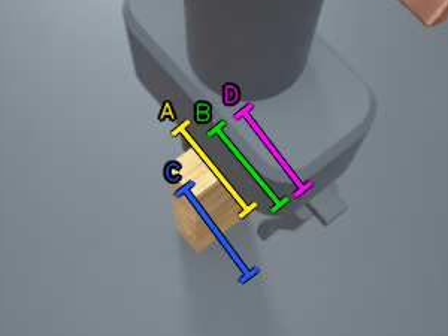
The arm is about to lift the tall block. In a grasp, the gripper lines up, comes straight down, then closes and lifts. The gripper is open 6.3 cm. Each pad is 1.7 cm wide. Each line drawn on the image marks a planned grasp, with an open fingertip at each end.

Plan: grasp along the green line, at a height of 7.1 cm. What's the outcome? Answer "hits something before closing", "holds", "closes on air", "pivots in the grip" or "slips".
holds
